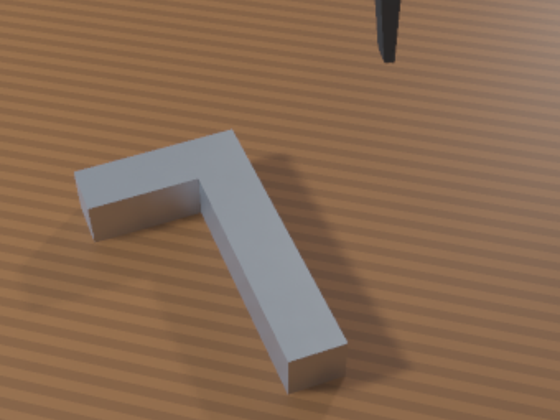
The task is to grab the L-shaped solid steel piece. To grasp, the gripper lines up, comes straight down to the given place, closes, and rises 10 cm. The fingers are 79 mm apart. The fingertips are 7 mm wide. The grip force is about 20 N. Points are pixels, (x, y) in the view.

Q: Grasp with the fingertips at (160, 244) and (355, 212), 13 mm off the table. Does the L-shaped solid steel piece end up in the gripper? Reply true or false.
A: true
